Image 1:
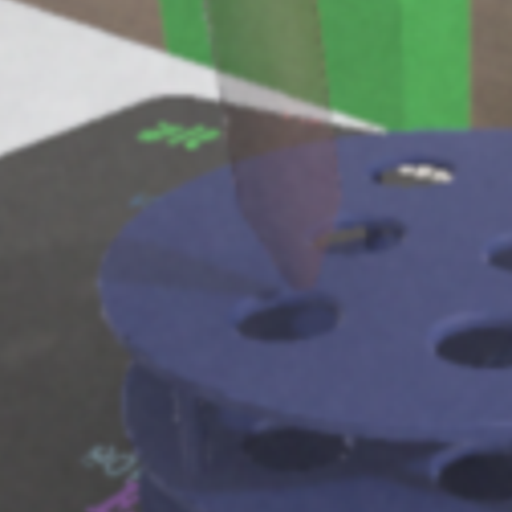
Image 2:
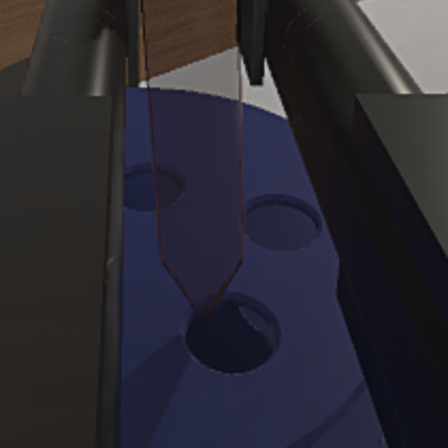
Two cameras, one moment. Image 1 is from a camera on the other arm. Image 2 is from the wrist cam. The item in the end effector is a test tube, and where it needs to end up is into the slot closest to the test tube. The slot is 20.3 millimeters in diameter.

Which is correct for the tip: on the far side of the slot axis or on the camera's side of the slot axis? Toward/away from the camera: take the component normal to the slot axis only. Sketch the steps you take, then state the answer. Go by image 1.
Image 1: tip at (302, 285), slot at (286, 314)
Image 2: tip at (204, 307), slot at (229, 330)
Let g be the gap along the axis, d the offset away from image 1's camera, and s the offset to the right in image 1
s ≈ 3.6 mm
In image 1 it looks 5.1 mm out along the axis: 0.9 g + 0.44 d = 5.1
In image 2 it looks -5.6 mm across the axis (right is positive): -1.0 d - 0.06 s = -5.6
Solving: g = 3.0 mm, d = 5.4 mm
Final answer: Far side
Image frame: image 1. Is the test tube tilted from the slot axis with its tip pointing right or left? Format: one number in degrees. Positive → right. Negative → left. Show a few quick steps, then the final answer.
Tip at (302, 285)
30 mm back along its center line: (279, 130)
If it were straight, that would be at (289, 129)
The difference has a component of 9.6 px left
At about 5.66 px/mm, that's 9.6 / 5.66 = 1.7 mm
Its top leans asin(1.7 / 30) = 3° that way, so its tip points right
Final answer: 3
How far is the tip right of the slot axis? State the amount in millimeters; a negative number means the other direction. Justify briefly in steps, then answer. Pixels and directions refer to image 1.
Tip at (302, 285), slot at (286, 314)
Gap along the axis ≈ 3.1 mm
Pushed straight in, it lands at (304, 300)
Its miss has a component of 18.7 px right
Scale that way ≈ 5.26 px/mm
Offset = 18.7 / 5.26 = 3.6 mm
Final answer: 3.6
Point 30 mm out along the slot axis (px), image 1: (271, 158)
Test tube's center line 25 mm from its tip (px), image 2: (200, 220)
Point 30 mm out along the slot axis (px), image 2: (226, 219)
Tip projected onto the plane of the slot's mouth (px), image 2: (204, 317)
